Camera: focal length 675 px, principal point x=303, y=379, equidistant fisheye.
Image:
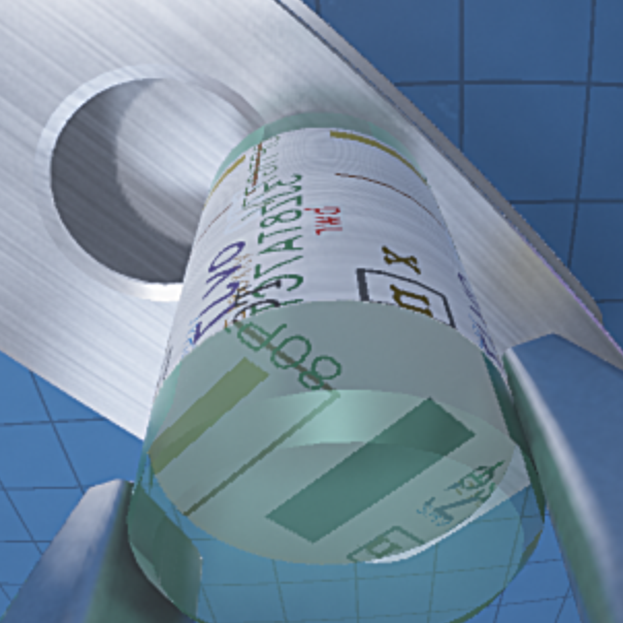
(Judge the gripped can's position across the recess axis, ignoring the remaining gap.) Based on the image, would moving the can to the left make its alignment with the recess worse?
No
